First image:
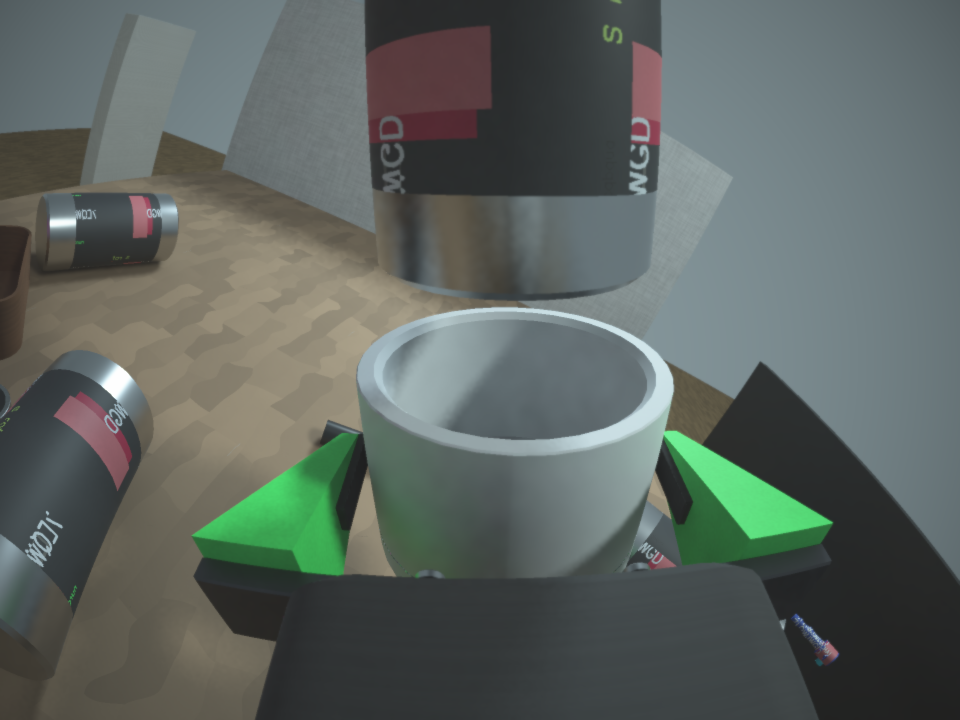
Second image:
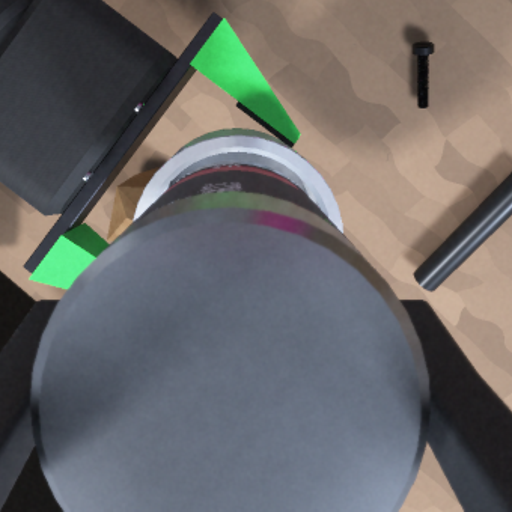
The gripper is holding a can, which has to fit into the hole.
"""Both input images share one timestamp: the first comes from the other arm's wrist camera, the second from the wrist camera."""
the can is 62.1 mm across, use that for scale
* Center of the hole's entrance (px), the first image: (515, 358)
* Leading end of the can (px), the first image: (514, 258)
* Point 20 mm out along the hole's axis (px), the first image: (518, 283)
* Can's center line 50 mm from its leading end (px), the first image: (513, 39)
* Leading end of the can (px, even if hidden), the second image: (234, 251)
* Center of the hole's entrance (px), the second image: (237, 241)
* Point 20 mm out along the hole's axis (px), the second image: (237, 253)
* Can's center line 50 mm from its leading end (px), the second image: (233, 288)
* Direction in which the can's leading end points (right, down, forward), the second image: [0.01, -0.05, 1.00]
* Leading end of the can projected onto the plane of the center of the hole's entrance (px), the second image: (234, 234)
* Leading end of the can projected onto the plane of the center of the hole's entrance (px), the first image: (511, 362)
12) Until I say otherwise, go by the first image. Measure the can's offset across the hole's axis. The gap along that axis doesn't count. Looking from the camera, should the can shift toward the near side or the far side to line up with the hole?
Far side
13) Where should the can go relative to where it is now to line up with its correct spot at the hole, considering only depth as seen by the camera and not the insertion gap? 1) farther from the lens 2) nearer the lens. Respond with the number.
1
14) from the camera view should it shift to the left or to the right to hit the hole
to the right
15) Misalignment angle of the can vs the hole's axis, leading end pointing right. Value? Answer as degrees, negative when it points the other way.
1.1
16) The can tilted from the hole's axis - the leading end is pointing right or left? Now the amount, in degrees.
Right, 1.1°
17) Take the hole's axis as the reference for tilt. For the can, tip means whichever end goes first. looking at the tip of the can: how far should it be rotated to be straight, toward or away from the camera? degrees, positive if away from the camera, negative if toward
-1.8°
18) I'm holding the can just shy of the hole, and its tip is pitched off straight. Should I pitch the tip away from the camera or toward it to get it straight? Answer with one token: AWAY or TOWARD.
TOWARD
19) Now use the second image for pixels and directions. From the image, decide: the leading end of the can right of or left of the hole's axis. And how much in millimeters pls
Left, 1 mm
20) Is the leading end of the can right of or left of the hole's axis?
Left
